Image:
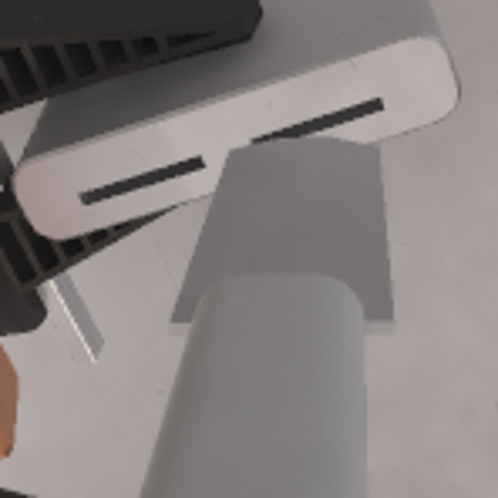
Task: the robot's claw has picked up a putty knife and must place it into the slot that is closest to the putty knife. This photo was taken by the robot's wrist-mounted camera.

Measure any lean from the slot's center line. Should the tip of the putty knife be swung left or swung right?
It should be swung left.
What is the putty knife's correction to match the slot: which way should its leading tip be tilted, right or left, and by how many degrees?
Left, 2.9 degrees
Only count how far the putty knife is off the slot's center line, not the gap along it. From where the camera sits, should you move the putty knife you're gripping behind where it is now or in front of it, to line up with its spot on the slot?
Behind
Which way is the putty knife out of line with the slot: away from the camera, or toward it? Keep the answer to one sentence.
It is out of line toward the camera.
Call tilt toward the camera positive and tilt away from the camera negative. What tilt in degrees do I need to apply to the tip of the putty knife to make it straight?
+9.5°
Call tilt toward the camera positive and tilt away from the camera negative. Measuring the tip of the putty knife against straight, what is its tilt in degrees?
-9.5°
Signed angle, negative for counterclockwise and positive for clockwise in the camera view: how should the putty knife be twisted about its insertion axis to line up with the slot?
-17.3°
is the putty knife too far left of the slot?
yes
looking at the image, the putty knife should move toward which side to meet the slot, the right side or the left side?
the right side
